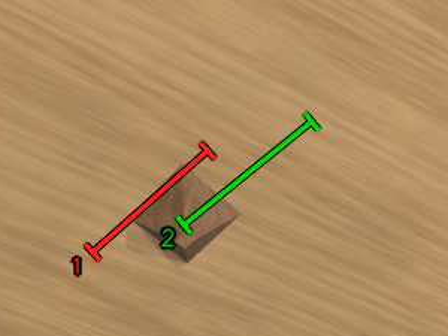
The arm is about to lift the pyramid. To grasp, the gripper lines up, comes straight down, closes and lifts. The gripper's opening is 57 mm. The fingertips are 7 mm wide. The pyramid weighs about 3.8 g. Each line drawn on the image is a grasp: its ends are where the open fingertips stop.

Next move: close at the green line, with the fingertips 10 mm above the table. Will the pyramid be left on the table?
Yes.
